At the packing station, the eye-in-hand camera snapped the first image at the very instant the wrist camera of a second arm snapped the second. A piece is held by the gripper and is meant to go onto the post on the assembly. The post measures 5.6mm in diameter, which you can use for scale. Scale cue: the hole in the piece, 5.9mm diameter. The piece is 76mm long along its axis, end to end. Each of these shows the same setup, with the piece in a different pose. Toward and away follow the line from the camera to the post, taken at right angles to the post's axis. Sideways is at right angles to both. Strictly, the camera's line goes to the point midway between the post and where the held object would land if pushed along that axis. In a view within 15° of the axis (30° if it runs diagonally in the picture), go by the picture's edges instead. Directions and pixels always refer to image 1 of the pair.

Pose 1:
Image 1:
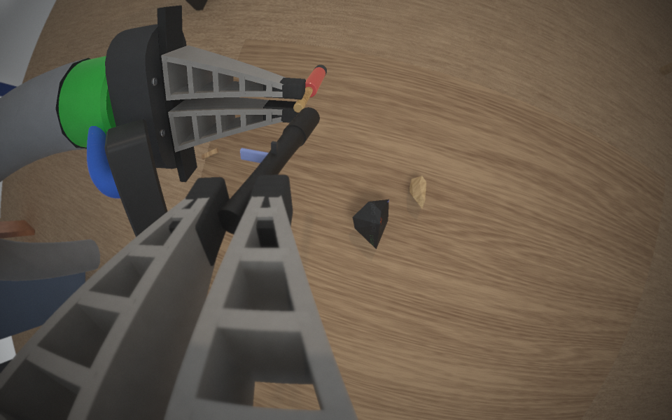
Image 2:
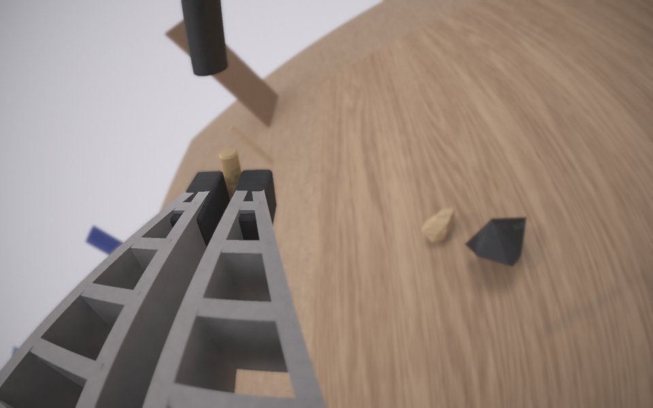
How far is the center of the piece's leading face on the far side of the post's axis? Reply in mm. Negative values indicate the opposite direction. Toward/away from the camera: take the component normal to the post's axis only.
-8

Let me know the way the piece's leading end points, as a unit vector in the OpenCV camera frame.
[0.22, -0.63, 0.74]

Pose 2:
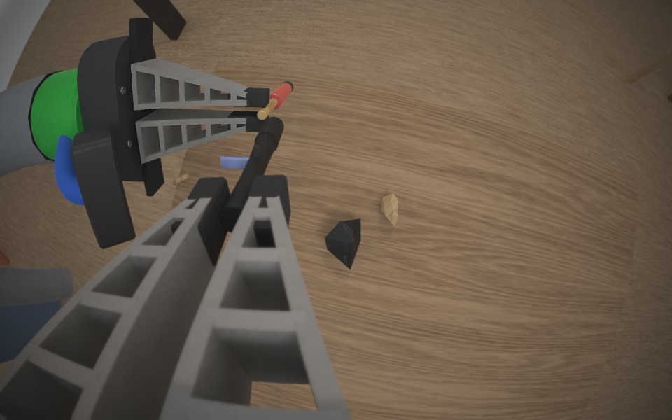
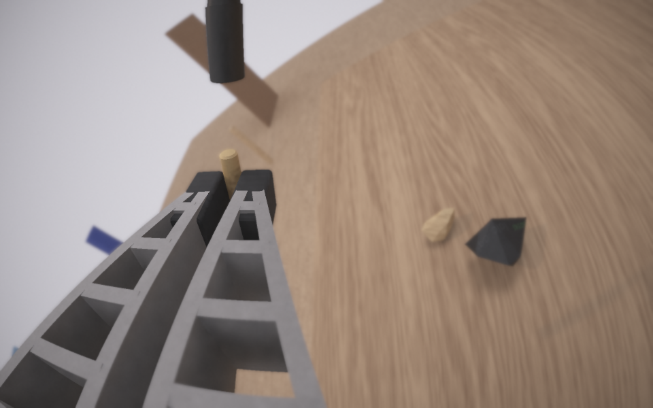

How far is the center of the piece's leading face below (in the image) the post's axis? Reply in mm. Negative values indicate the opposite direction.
1

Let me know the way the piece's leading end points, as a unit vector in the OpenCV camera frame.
[-0.04, -0.58, 0.81]

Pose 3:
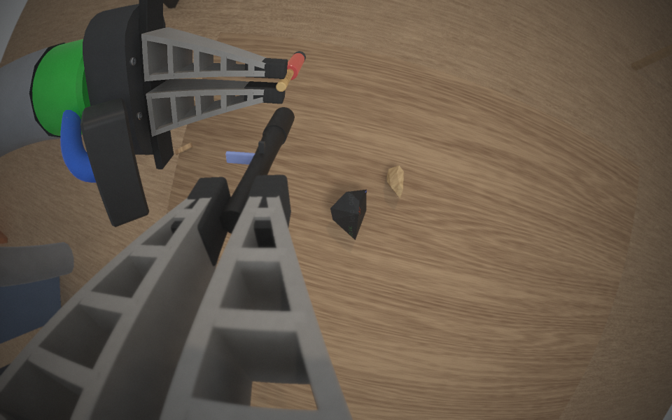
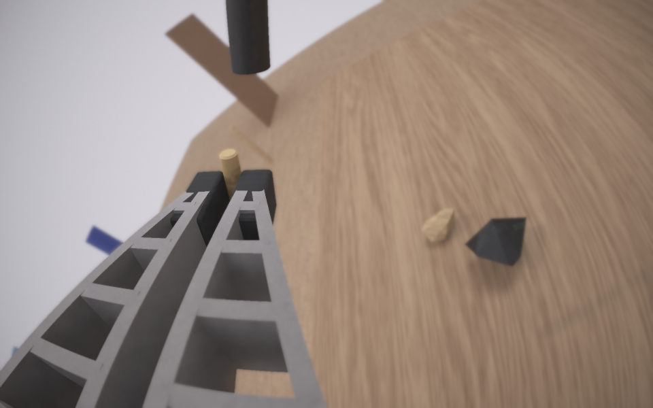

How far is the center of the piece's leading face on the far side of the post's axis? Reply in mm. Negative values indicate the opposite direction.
6

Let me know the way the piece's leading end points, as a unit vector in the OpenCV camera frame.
[0.04, -0.64, 0.76]

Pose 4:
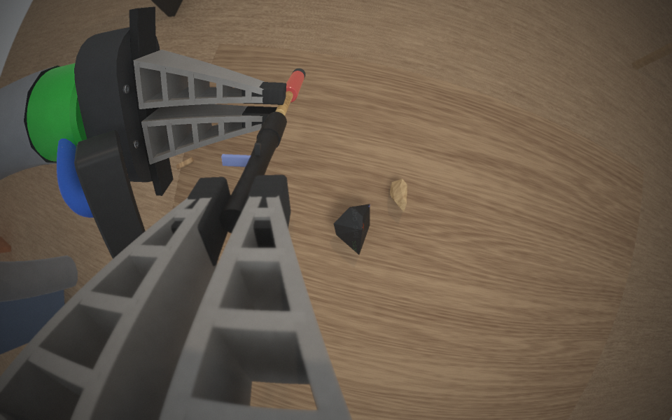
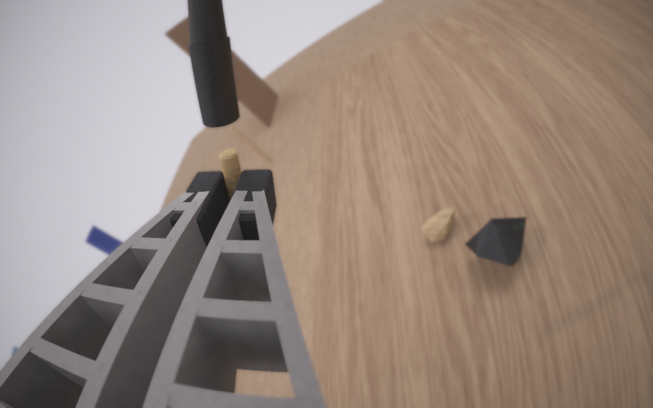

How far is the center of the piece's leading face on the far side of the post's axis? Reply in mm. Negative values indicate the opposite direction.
0

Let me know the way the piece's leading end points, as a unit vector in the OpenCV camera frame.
[-0.02, -0.62, 0.79]
